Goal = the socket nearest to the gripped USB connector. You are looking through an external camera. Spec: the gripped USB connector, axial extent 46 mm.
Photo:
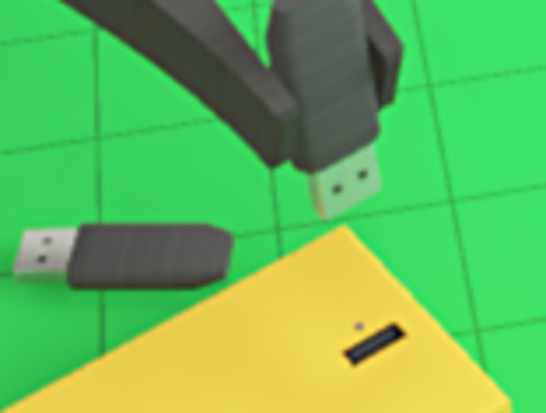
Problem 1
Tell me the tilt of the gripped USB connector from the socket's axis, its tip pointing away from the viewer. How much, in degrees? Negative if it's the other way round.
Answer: -3

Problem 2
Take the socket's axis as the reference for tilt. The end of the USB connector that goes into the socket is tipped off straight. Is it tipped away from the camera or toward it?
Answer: toward

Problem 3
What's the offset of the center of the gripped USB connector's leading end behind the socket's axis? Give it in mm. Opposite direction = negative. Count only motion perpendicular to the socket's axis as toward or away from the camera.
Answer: -0.1

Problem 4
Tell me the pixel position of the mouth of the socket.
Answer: (374, 343)

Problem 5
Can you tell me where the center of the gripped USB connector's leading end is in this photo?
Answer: (347, 199)

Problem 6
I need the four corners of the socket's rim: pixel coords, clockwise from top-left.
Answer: (339, 352), (394, 320), (409, 335), (353, 368)

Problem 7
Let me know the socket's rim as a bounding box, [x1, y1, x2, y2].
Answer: [339, 320, 409, 368]

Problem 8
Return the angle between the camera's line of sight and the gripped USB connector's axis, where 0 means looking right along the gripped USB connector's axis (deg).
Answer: 48°

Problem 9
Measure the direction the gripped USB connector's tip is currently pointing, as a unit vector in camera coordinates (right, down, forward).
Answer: [0.05, 0.74, 0.67]

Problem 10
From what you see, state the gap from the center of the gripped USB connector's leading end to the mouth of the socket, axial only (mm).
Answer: 39.7 mm

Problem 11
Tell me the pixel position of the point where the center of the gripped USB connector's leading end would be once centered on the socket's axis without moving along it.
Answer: (347, 199)

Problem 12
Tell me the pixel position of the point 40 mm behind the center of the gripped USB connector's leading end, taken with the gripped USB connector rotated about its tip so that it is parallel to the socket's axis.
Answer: (315, 28)

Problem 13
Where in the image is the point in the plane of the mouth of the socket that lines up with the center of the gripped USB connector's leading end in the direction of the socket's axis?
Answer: (374, 344)
